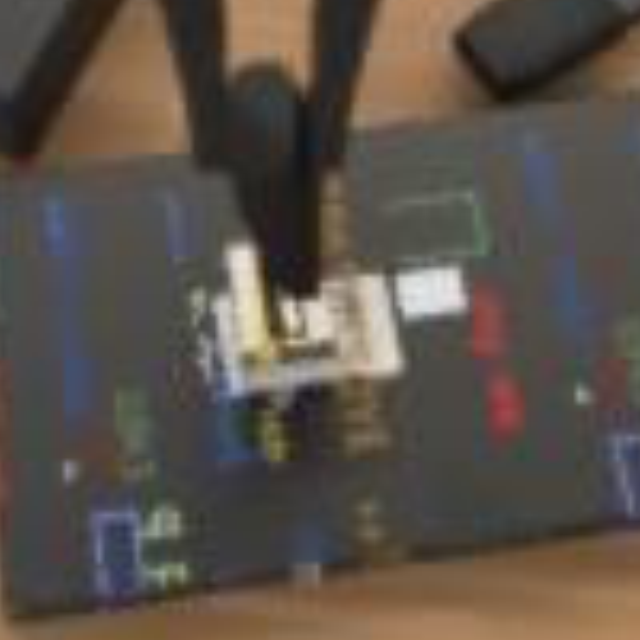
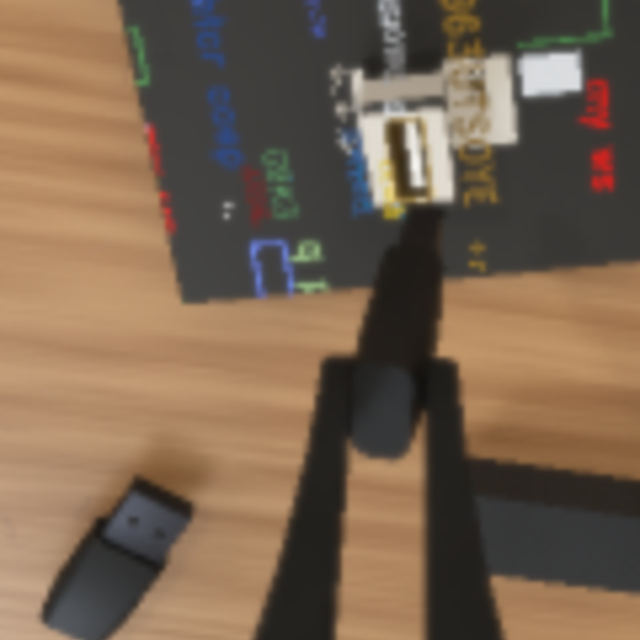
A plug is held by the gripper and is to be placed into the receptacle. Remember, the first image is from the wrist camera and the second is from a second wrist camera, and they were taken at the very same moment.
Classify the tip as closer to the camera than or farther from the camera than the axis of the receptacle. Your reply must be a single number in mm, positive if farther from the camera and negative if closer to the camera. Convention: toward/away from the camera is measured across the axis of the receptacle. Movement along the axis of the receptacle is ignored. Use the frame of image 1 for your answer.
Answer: -2.3
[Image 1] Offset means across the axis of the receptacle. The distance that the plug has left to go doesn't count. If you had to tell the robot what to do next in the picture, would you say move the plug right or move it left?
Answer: I'd say move it left.
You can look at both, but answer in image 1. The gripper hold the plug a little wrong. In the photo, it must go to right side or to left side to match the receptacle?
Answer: Left side
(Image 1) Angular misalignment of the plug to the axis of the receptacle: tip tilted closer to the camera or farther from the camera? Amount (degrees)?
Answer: Farther, 1°
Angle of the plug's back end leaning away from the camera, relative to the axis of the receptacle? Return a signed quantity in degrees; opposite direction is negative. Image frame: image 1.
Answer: -1
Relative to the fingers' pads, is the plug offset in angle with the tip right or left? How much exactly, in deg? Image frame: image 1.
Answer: Right, 8°
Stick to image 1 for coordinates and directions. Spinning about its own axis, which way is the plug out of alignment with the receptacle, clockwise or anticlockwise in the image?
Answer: It's out clockwise.
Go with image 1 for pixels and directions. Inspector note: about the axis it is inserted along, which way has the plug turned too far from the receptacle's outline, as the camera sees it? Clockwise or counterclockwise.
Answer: clockwise
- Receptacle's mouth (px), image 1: (280, 294)
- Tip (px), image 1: (302, 253)
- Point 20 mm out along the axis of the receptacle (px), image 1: (281, 227)
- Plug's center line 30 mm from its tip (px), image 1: (267, 139)
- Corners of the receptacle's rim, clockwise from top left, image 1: (253, 253), (292, 247), (308, 337), (268, 343)
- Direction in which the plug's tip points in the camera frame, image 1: [0.14, 0.44, 0.89]
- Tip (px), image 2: (425, 241)
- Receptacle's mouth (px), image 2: (408, 159)
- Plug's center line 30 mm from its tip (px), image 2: (388, 385)
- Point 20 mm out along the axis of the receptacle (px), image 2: (406, 234)
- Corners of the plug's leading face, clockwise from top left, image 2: (410, 200), (444, 204), (440, 282), (407, 278)
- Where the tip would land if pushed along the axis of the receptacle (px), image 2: (425, 175)
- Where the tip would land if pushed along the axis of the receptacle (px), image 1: (300, 312)
